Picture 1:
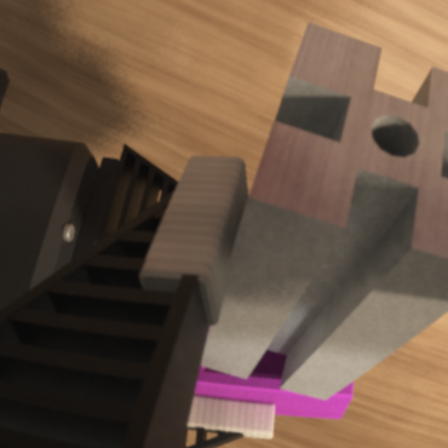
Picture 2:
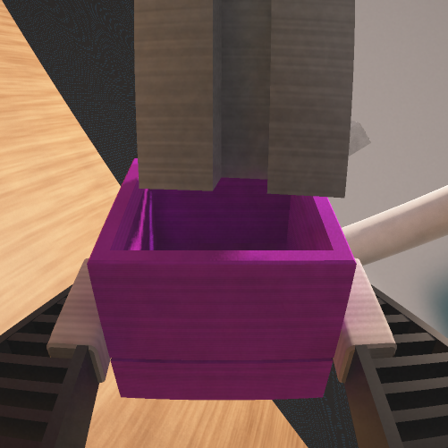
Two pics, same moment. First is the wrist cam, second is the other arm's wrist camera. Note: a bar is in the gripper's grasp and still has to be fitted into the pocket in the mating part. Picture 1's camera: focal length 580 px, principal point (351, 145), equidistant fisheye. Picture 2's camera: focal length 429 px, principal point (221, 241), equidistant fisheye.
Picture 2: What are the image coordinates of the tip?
(248, 169)
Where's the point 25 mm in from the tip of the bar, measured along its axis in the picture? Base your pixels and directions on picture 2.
(250, 26)
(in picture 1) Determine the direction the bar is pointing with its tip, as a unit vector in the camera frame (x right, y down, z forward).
[-0.30, 0.57, 0.77]
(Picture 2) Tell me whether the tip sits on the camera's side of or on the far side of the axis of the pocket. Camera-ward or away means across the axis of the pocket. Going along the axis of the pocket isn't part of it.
far side
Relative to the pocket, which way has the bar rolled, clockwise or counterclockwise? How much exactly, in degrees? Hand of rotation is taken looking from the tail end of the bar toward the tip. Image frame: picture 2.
clockwise, 8 deg
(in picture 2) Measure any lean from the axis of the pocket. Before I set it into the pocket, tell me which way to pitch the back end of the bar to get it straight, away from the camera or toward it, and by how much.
Toward the camera by 11°
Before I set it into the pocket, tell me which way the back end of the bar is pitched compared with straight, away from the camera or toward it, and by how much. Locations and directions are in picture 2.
Away from the camera by 11°
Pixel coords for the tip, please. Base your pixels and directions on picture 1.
(277, 325)
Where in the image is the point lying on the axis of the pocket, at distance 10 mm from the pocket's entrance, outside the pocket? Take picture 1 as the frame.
(276, 299)
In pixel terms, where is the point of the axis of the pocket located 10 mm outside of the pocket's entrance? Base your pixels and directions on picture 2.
(221, 145)
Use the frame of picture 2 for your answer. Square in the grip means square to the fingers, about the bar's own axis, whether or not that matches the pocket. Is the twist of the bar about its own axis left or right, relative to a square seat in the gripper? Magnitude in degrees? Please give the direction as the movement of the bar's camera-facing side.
left, 8 deg
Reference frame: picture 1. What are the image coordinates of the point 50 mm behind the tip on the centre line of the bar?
(334, 234)
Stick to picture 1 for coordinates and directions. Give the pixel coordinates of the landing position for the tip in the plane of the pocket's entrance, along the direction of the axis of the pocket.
(277, 332)
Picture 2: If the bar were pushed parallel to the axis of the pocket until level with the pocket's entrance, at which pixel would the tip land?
(247, 196)
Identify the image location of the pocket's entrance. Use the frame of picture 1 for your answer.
(276, 314)
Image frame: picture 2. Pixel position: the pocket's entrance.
(221, 197)
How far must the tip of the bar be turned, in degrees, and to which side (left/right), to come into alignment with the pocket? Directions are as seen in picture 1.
11 degrees, right
